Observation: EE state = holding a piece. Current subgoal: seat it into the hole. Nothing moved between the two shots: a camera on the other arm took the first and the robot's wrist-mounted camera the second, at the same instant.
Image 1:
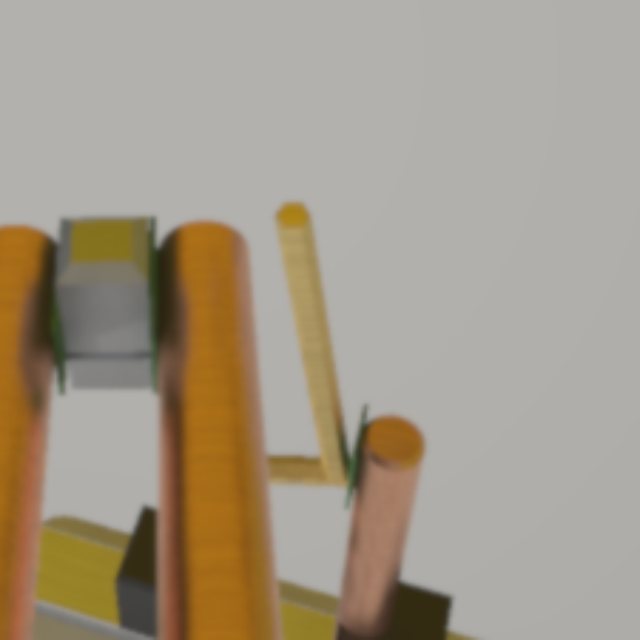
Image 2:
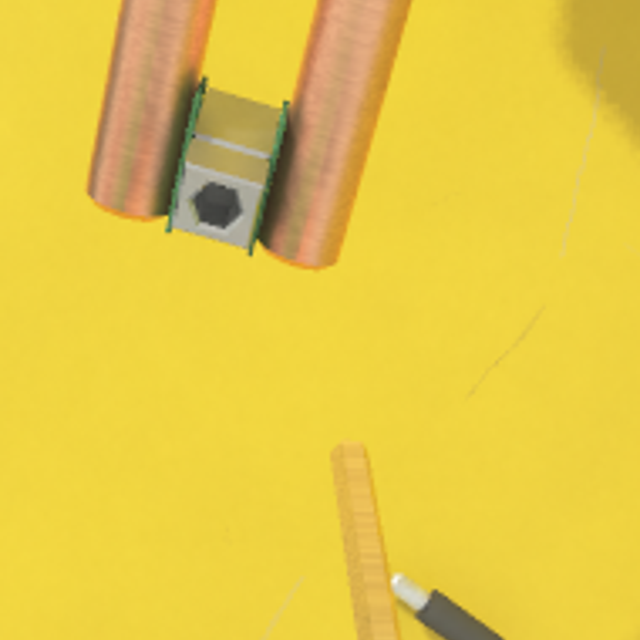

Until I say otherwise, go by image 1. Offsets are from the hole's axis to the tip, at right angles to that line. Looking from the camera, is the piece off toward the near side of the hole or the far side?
Far side
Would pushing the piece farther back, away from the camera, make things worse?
Yes
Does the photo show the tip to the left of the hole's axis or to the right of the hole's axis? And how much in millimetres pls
23 mm right
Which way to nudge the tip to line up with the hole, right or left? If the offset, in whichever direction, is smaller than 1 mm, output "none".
Left
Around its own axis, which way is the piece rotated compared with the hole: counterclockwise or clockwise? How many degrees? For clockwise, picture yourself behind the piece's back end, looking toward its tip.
8° counterclockwise
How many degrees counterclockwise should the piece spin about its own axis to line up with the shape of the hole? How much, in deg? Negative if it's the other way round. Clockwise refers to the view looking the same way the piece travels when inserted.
-8
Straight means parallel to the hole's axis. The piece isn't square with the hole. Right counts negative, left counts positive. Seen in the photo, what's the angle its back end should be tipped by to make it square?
9°
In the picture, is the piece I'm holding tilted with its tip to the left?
Yes
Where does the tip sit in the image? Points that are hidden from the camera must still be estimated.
(292, 214)
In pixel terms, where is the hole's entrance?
(114, 358)
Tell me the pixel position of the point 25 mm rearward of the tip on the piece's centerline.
(310, 314)
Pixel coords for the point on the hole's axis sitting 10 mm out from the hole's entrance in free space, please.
(118, 399)
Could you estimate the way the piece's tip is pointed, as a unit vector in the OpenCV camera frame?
[-0.19, -0.68, -0.71]
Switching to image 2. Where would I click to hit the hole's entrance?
(216, 208)
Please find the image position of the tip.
(349, 453)
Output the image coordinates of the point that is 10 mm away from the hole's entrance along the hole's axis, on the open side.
(206, 248)
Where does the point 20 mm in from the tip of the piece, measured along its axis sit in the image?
(365, 554)
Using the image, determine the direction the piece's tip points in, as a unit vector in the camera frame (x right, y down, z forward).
[-0.12, -0.69, 0.71]
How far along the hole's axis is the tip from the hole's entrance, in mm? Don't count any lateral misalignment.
6 mm
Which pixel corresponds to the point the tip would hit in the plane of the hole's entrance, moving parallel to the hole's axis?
(351, 427)
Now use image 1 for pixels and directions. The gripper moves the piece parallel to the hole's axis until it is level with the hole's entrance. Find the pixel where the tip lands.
(294, 188)
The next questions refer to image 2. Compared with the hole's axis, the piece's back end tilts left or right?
Right
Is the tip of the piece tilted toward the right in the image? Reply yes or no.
no
